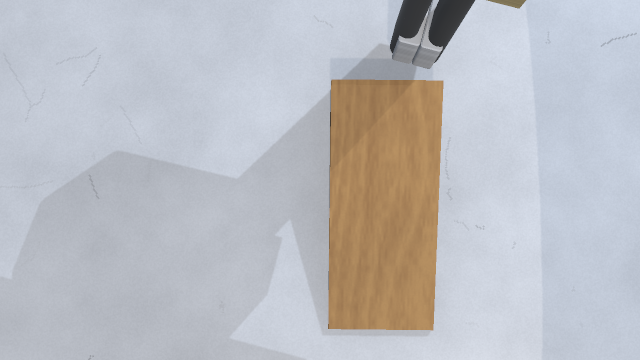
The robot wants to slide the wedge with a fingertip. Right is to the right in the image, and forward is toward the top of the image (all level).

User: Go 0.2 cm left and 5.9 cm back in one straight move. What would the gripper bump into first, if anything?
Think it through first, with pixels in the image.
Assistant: Path of the gripper's tip: [416, 41] to [413, 185]
Height above the table: 1.2 cm to 1.2 cm
After 0.9 cm, a finger hits the wedge at [428, 90].
Answer: The wedge
